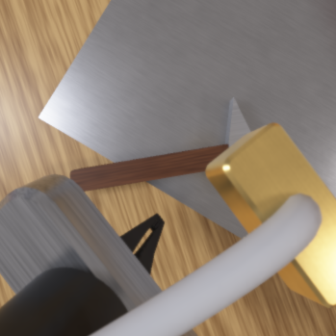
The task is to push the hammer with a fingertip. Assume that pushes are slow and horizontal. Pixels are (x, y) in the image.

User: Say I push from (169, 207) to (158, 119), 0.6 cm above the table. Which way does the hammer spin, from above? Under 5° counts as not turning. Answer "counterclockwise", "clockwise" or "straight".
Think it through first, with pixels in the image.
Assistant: In the image, it goes mostly up.
The center of mass is at (233, 157).
The push's line passes left of the center of mass.
Pushing up, left of the center of mass, turns it clockwise.
Answer: clockwise
